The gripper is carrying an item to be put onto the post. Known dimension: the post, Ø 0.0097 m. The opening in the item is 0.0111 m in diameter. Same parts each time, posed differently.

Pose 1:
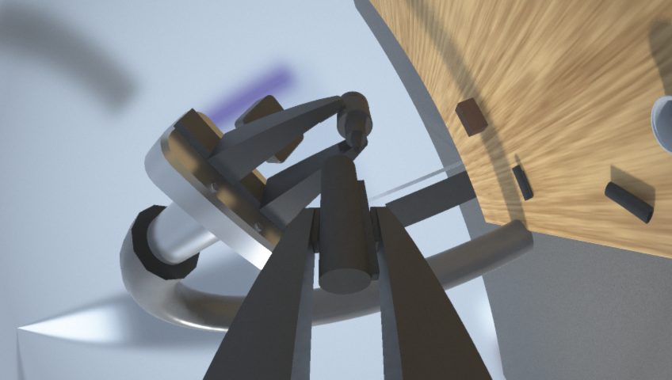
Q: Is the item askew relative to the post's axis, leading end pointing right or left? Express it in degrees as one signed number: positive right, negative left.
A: -2
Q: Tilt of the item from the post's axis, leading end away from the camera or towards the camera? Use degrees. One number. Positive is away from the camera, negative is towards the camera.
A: 1
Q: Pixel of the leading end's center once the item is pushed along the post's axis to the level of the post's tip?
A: (338, 166)
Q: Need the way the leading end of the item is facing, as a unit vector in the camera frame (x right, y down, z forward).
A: [-0.03, -0.65, 0.76]

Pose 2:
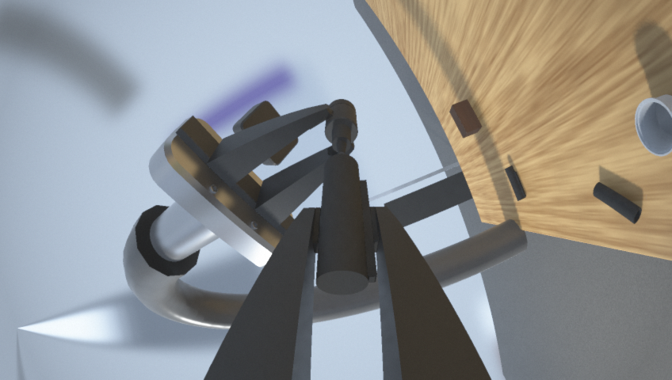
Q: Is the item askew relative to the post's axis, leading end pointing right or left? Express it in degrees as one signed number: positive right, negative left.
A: 0
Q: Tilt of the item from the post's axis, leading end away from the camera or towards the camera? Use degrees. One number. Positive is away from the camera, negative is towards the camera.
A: 0
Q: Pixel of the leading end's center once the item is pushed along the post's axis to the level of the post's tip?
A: (341, 155)
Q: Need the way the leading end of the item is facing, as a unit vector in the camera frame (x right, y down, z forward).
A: [0.00, -0.67, 0.74]

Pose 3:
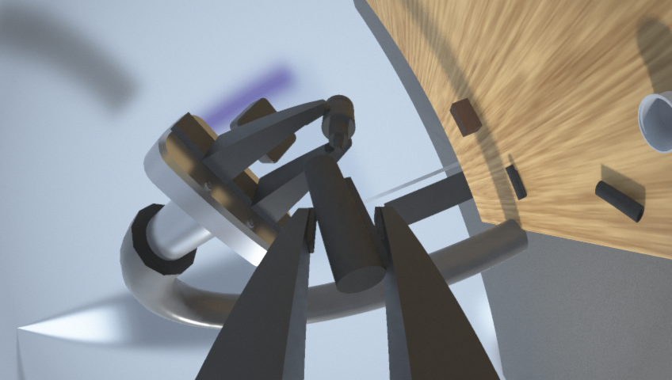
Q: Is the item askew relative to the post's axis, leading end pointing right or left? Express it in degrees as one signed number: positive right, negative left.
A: -15
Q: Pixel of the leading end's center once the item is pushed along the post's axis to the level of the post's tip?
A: (322, 157)
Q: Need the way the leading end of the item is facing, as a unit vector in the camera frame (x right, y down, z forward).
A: [-0.26, -0.65, 0.72]

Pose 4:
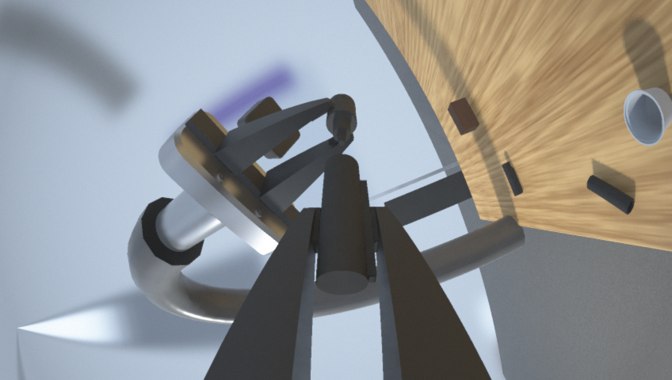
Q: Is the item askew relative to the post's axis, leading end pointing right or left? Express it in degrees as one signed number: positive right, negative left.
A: 0
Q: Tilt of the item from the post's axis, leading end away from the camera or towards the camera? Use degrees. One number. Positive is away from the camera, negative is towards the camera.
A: 0
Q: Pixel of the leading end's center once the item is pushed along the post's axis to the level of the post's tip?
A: (341, 143)
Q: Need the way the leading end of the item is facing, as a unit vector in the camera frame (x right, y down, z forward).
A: [0.01, -0.67, 0.74]

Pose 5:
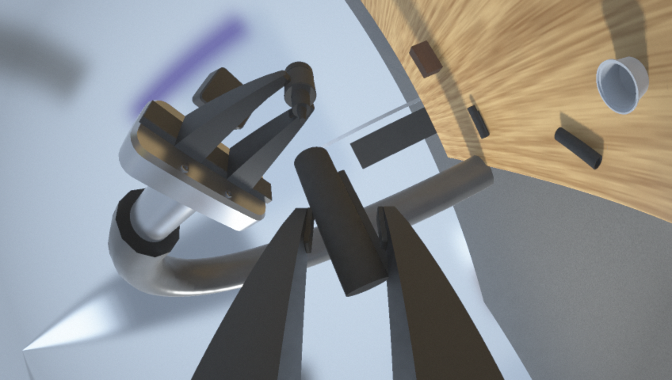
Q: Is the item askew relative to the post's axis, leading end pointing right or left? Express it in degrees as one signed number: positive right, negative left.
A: -13
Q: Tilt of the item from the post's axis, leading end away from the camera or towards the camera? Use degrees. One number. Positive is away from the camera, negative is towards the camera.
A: -3
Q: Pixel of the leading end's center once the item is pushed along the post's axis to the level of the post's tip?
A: (306, 119)
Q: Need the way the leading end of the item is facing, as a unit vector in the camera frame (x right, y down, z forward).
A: [-0.37, -0.79, 0.48]

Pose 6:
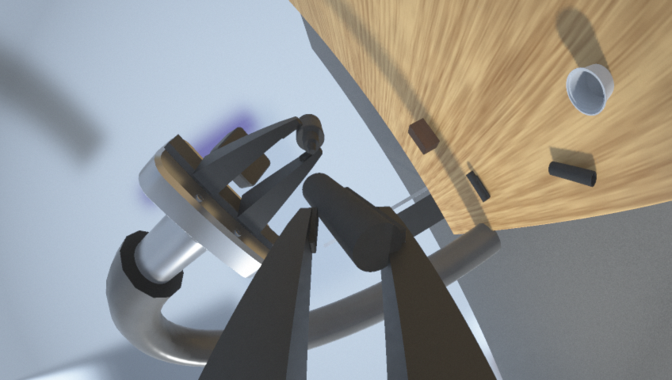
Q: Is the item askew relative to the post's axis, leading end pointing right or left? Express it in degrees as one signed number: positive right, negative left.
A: -14
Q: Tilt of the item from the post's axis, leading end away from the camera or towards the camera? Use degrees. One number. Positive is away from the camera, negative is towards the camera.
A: 12
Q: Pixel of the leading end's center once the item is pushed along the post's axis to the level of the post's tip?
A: (313, 159)
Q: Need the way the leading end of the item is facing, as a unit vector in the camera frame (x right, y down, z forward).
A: [-0.36, -0.31, 0.88]

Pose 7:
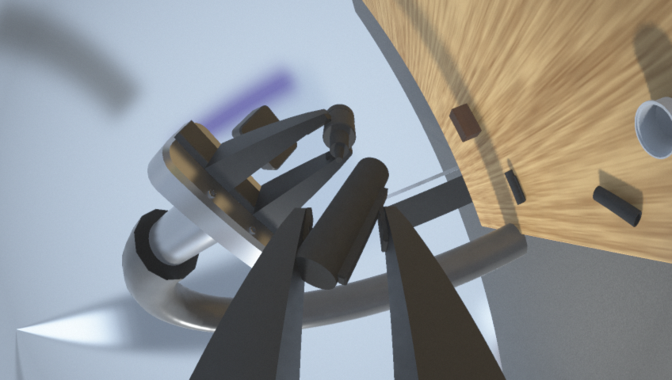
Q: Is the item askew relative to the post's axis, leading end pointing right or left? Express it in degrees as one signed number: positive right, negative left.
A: 23
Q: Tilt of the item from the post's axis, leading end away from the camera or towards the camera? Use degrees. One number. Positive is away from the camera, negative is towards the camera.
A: 3
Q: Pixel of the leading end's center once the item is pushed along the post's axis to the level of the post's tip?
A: (370, 159)
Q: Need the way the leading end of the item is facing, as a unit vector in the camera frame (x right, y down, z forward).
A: [0.40, -0.59, 0.70]

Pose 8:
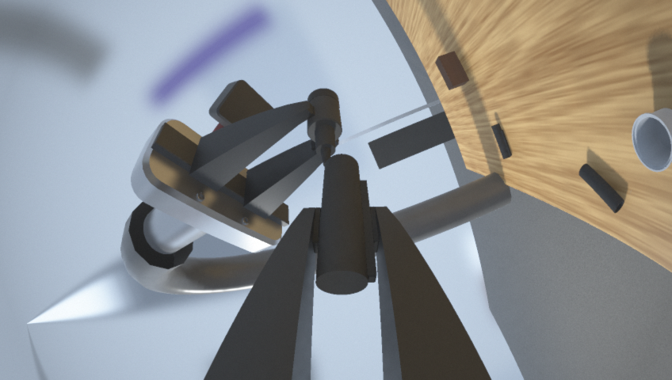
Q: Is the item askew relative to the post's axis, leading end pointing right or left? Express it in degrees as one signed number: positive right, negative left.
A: 4
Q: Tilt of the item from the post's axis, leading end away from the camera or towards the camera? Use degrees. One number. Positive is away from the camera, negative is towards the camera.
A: 15
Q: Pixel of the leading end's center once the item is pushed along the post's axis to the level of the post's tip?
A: (340, 160)
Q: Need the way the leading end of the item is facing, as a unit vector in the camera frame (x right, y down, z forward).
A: [0.01, -0.67, 0.74]
